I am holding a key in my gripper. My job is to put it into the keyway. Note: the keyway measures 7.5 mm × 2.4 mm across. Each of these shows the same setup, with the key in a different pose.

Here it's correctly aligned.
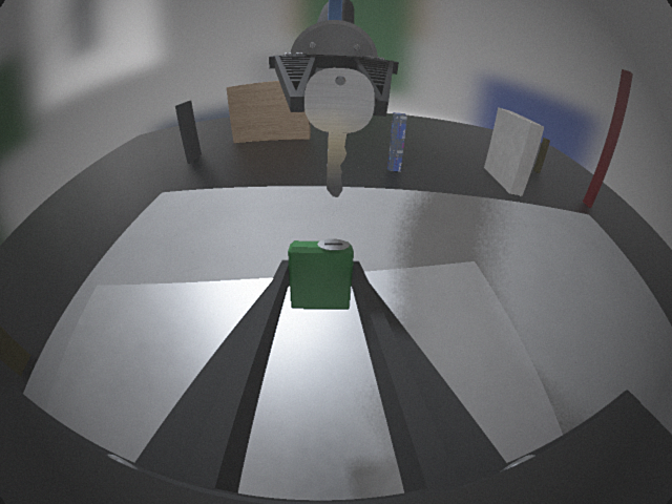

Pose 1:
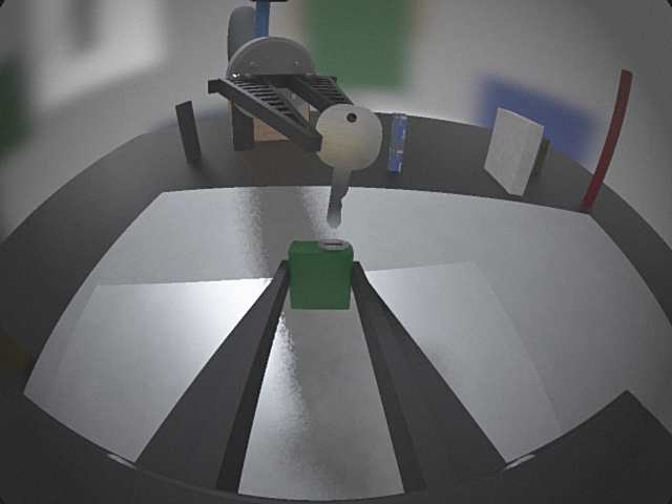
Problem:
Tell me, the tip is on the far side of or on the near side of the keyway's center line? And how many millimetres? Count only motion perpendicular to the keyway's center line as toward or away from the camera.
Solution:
3.5 mm to the far side
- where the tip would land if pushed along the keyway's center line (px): [333, 241]
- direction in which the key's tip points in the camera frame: [-0.15, 0.92, 0.37]
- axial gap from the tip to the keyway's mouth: 6.1 mm

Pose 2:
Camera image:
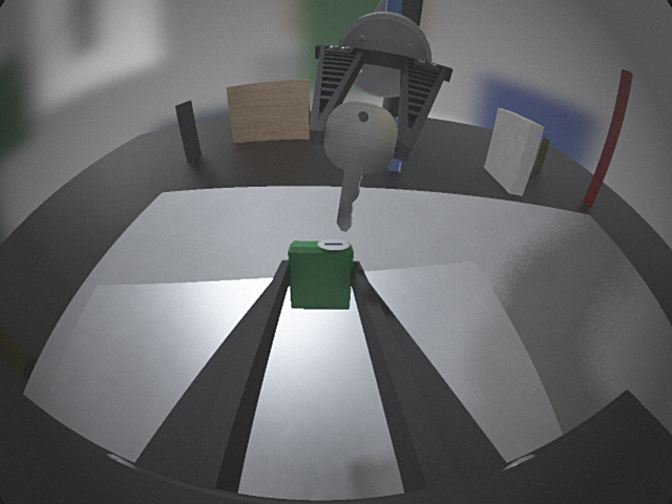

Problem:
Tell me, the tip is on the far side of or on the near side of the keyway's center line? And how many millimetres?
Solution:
0.5 mm to the far side
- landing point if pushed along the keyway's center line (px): [343, 244]
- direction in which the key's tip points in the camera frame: [-0.14, 0.85, 0.52]
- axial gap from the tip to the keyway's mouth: 6.0 mm

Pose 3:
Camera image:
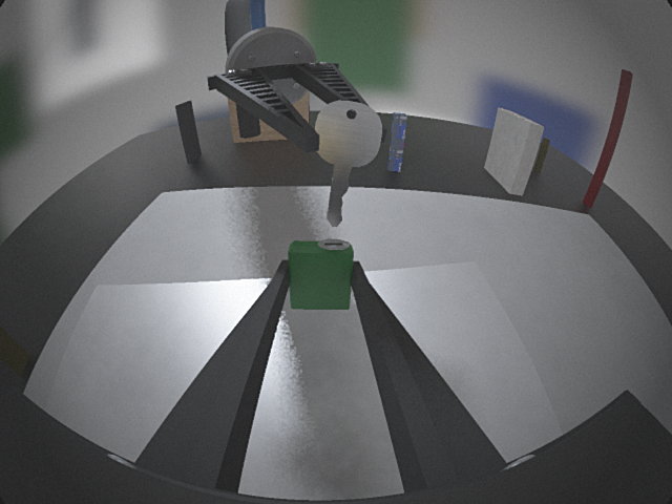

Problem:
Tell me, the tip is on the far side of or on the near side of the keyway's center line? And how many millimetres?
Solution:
2.1 mm to the far side
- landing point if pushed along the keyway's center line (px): [333, 242]
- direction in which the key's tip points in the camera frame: [-0.14, 0.92, 0.36]
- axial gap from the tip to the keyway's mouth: 7.2 mm

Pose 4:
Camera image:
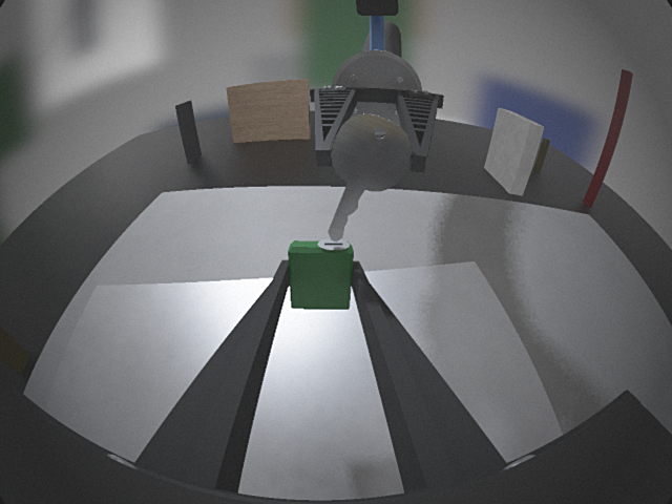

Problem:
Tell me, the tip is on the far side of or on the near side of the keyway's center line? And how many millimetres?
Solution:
2.1 mm to the near side
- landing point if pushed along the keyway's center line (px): [333, 246]
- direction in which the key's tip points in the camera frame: [-0.34, 0.77, 0.55]
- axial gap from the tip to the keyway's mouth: 2.6 mm

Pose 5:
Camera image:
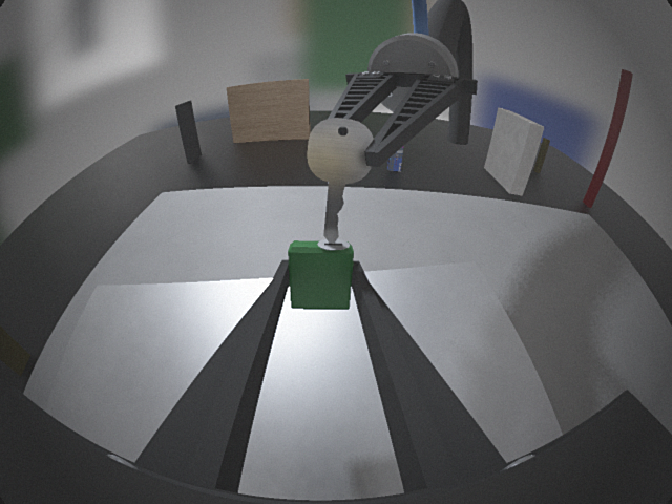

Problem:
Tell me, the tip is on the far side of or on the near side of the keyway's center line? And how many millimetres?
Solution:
1.1 mm to the far side
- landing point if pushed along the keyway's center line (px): [331, 243]
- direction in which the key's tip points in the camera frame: [-0.10, 0.94, 0.31]
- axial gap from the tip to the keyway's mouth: 0.3 mm

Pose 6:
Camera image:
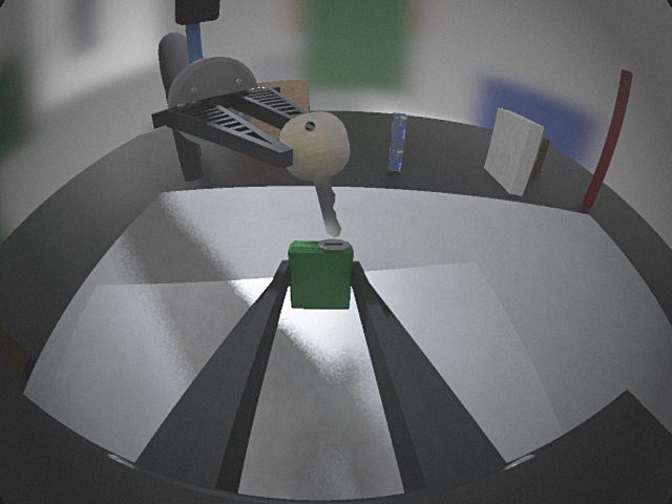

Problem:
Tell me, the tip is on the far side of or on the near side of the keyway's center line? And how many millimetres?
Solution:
1.4 mm to the far side
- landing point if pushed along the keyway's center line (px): [336, 243]
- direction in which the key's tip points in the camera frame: [0.22, 0.90, 0.39]
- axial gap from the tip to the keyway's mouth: 3.0 mm

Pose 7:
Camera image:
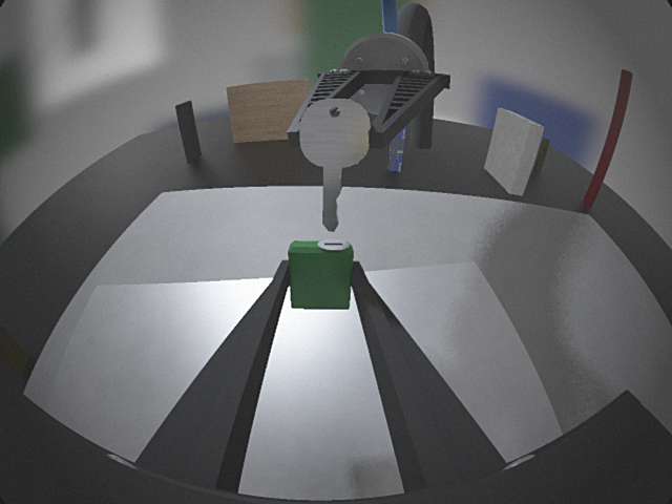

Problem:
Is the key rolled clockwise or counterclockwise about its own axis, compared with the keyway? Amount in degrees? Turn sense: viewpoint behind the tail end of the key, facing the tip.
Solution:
14 degrees clockwise

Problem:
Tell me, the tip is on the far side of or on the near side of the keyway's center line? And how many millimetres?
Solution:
3.2 mm to the near side
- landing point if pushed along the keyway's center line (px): [331, 246]
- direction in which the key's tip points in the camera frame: [-0.03, 0.93, 0.38]
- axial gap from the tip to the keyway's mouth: 6.7 mm
